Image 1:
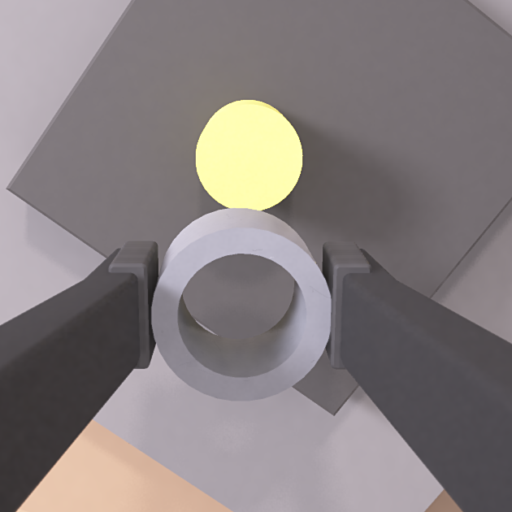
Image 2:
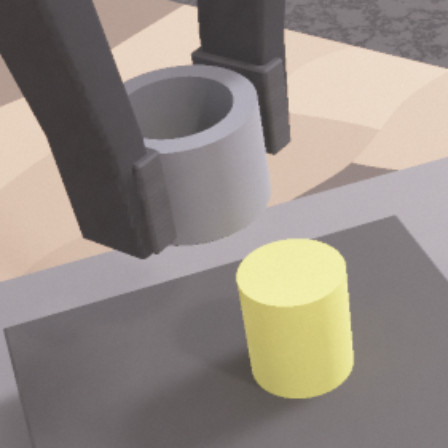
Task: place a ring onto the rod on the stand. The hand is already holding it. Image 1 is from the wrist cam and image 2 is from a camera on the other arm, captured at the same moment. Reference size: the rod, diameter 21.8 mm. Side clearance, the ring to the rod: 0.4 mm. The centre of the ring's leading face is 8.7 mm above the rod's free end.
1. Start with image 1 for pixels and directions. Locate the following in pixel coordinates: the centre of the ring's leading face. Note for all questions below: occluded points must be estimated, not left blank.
[238, 285]
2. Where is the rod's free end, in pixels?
[249, 158]
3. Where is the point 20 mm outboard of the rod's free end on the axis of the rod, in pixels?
[250, 171]
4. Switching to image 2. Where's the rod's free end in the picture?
[291, 271]
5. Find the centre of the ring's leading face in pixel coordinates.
[194, 198]
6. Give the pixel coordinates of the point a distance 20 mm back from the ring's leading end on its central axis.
[176, 113]
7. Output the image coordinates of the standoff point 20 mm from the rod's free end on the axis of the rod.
[280, 186]
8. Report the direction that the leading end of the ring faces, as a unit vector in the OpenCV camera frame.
[0.08, 0.72, 0.69]
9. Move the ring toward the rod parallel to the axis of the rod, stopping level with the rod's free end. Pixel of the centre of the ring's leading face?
[201, 233]
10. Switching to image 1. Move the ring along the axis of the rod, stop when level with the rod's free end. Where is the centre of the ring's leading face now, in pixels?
[238, 274]
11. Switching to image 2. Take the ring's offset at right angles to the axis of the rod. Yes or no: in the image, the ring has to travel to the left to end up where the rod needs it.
No
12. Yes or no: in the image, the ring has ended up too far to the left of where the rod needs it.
Yes
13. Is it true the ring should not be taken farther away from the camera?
Yes
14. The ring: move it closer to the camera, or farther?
Closer
